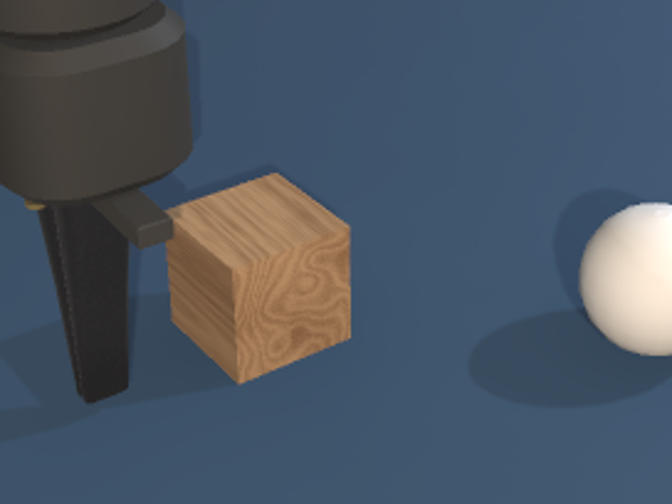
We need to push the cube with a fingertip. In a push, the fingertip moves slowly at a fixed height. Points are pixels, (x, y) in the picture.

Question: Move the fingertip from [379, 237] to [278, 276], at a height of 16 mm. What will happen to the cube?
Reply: It slides along with almost no turn.
